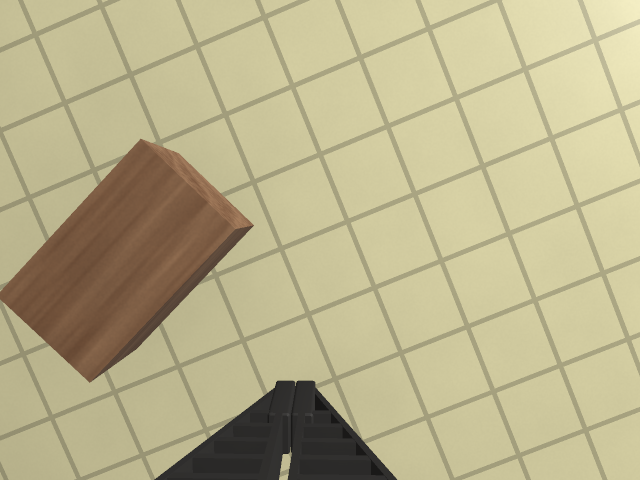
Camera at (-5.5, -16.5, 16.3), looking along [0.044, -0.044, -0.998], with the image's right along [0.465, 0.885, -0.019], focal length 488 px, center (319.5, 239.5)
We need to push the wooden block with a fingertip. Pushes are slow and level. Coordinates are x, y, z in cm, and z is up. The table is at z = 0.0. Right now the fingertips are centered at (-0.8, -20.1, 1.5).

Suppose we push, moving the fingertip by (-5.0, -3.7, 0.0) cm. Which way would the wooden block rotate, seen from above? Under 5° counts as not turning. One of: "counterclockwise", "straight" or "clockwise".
clockwise

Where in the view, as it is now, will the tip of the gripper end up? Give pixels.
(116, 311)

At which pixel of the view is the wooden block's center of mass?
(138, 256)

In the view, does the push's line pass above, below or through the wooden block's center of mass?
Below it
